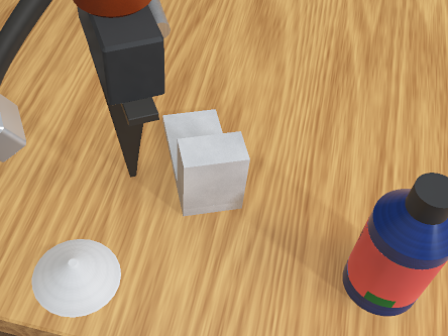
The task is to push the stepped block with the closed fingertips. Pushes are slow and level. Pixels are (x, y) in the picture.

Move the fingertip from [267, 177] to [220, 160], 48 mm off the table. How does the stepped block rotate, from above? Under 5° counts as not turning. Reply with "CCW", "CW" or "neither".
CW
